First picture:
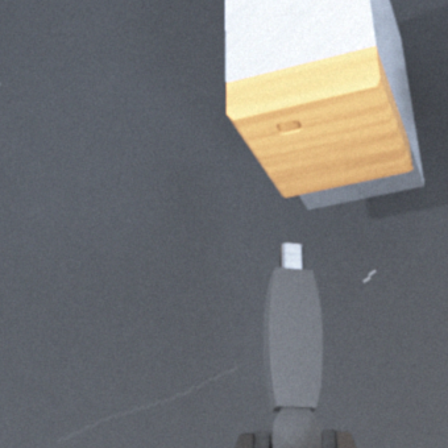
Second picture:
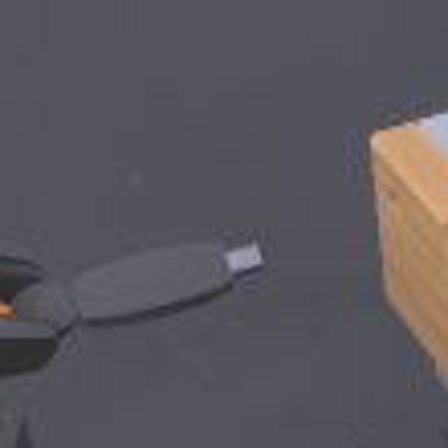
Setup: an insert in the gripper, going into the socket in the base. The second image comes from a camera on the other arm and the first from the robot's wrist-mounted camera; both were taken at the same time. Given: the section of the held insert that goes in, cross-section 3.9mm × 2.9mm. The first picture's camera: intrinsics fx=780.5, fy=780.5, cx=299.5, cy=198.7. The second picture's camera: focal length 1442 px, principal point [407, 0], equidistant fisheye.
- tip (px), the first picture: [291, 246]
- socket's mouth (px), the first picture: [289, 127]
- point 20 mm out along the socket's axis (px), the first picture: [294, 220]
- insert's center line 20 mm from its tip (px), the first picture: [293, 355]
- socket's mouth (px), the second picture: [395, 200]
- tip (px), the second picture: [258, 257]
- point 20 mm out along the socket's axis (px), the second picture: [275, 235]
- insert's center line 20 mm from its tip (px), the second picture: [134, 289]
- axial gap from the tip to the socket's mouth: 23 mm
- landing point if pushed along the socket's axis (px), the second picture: [391, 218]
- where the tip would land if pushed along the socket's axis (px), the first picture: [285, 142]

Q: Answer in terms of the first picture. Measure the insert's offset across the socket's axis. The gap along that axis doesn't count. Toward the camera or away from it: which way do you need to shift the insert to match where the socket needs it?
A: Toward

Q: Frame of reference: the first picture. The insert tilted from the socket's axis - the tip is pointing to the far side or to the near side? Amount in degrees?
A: 0 degrees

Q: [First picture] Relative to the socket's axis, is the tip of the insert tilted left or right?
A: right

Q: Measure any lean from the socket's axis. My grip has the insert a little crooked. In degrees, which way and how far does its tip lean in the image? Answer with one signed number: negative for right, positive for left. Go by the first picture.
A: -2°

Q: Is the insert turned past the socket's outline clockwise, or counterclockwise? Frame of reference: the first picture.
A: clockwise

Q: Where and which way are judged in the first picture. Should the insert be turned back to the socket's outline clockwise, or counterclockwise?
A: counterclockwise

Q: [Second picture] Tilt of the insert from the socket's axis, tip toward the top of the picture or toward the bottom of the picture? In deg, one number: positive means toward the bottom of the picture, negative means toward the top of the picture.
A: 1

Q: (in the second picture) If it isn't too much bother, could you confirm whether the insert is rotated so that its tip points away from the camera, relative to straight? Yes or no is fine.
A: No

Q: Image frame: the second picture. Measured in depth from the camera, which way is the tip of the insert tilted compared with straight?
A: Toward the camera
